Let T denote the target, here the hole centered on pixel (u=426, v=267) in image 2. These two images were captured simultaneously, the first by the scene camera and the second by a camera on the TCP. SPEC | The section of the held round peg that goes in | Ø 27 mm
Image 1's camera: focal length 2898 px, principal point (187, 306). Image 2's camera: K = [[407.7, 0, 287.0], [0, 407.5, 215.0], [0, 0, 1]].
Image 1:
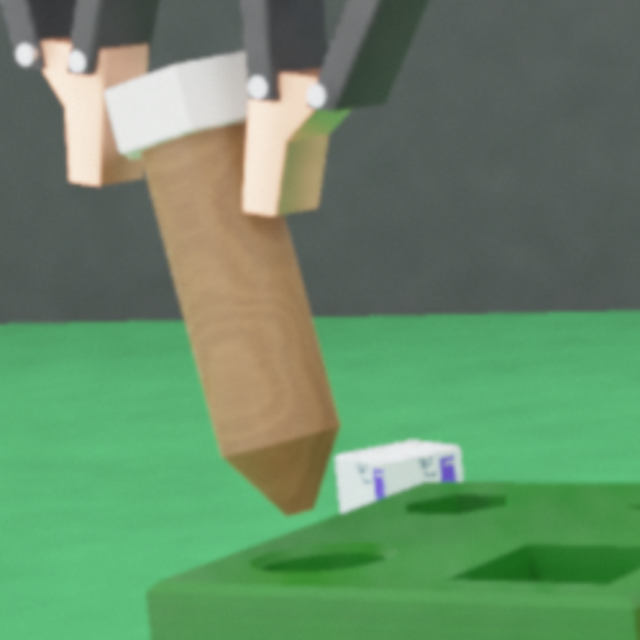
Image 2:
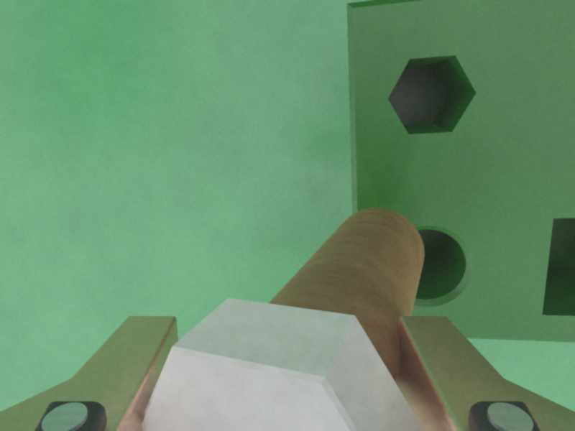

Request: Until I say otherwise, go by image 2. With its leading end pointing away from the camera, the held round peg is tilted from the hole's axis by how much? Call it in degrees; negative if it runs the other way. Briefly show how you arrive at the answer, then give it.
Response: Leading end at (386, 234)
50 mm back along its center line: (350, 301)
If it were straight, that would be at (398, 308)
The difference has a component of 14.0 px toward the camera
At about 4.04 px/mm, that's 14.0 / 4.04 = 3.5 mm
Its rear end leans asin(3.5 / 50) = 4° that way, so its leading end points away from the camera
So: 4
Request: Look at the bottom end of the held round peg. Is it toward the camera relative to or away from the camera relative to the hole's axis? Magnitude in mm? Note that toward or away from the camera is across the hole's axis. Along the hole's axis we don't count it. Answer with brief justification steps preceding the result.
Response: Image 2: leading end at (386, 234), hole at (426, 267)
Image 1: leading end at (300, 512), hole at (323, 557)
Let g be the gap along the axis, d the offset away from image 2's camera, and s the offset to the right in image 2
s ≈ -10.1 mm
In image 2 it looks -14.2 mm out along the axis: 0.42 g + 0.91 d + 0.07 s = -14.2
In image 1 it looks 10.0 mm out along the axis: 0.98 g - 0.18 d - 0.06 s = 10.0
Solving: g = 6.3 mm, d = -17.7 mm
So: Toward, 17.7 mm
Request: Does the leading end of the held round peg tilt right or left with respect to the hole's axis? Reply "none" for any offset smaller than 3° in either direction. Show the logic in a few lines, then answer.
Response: Leading end at (386, 234)
50 mm back along its center line: (350, 301)
If it were straight, that would be at (398, 308)
The difference has a component of 44.2 px left
At about 4.45 px/mm, that's 44.2 / 4.45 = 9.9 mm
Its rear end leans asin(9.9 / 50) = 11° that way, so its leading end points right
So: Right
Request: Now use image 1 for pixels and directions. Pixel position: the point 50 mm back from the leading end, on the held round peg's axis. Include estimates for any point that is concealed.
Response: (241, 291)
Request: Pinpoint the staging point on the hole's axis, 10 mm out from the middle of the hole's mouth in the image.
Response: (319, 510)
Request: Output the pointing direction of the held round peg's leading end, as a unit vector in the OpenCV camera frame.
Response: [0.26, 0.97, -0.04]
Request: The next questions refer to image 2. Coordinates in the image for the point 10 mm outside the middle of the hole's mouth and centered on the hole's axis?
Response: (430, 279)
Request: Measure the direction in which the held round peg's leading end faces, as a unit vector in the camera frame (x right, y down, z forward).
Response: [0.38, -0.26, 0.89]
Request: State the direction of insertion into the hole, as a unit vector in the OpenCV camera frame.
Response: [0.18, -0.28, 0.94]
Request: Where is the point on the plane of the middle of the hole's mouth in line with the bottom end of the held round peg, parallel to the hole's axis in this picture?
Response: (385, 228)
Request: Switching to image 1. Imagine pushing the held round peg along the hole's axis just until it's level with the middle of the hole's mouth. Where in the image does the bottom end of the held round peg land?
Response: (303, 541)
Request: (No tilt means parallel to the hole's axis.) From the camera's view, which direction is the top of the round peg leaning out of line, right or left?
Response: Left
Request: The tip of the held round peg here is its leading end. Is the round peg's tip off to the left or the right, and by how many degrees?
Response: The right, 10°
